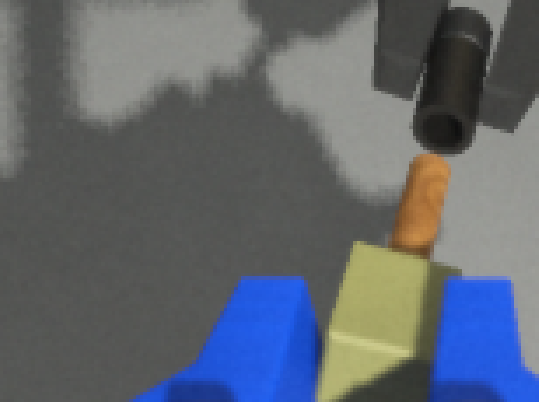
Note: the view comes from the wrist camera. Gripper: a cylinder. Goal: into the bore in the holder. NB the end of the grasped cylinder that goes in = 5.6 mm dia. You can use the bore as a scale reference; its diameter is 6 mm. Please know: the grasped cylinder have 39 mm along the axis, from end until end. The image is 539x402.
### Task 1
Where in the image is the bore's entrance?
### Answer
[443, 130]

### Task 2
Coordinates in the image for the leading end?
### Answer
[430, 170]

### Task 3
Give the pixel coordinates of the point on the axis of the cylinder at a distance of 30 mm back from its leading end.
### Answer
[390, 329]

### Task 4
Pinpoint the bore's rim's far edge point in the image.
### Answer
[440, 146]

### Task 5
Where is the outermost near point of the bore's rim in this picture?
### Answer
[447, 113]

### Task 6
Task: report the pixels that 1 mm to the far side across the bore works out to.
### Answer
5.6

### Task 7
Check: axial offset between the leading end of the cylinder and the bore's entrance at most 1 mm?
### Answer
No

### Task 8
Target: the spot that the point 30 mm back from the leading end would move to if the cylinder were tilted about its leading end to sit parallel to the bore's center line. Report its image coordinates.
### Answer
[395, 332]

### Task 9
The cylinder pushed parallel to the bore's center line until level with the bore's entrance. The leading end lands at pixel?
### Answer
[441, 119]

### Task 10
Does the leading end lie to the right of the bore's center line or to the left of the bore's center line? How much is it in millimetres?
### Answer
Left, 1 mm

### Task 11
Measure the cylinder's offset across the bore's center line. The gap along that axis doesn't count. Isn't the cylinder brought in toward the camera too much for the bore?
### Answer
Yes
